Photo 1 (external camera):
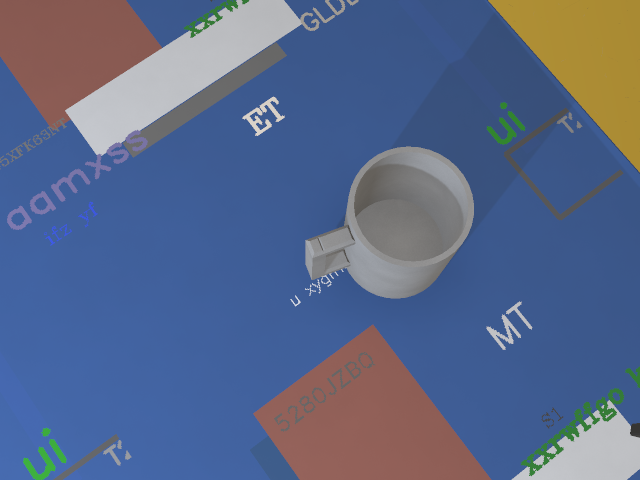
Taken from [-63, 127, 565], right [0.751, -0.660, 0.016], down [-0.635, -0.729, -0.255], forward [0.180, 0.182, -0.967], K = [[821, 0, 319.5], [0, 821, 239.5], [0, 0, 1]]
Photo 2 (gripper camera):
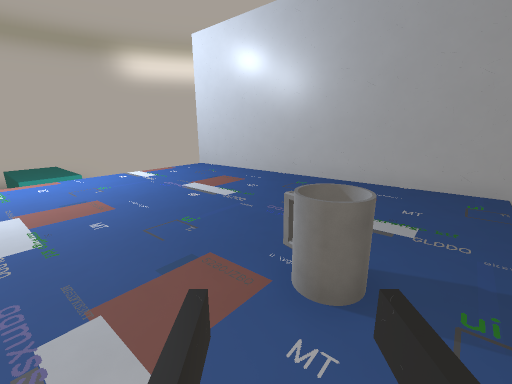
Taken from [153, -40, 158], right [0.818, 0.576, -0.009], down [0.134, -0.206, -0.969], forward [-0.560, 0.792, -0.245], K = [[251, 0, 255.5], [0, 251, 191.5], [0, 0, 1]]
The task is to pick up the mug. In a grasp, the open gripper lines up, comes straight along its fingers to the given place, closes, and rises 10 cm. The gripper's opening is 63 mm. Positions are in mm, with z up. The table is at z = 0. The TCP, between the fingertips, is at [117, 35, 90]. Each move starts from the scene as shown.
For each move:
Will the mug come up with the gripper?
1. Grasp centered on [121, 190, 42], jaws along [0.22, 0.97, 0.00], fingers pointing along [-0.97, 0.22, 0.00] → No
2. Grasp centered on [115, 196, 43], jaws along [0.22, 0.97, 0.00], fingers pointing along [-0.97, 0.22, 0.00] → No
